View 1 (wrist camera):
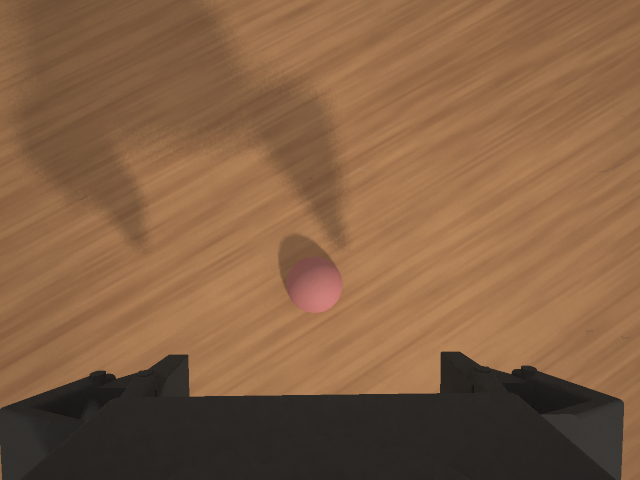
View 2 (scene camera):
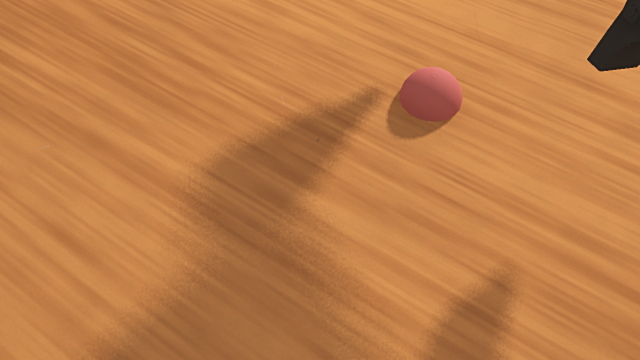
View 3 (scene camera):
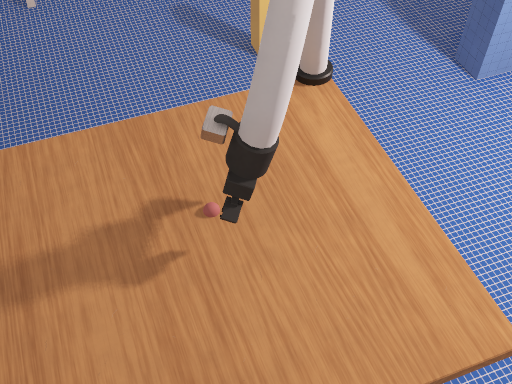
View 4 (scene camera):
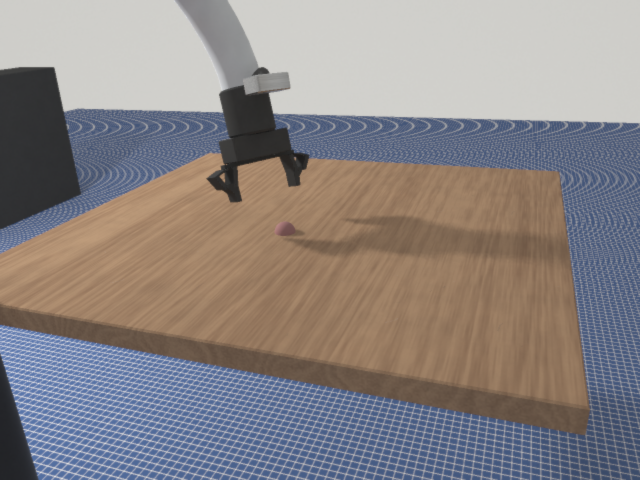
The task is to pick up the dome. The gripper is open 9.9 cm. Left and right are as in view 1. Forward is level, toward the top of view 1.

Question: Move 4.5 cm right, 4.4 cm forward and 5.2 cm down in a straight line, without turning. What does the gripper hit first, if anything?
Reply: The dome
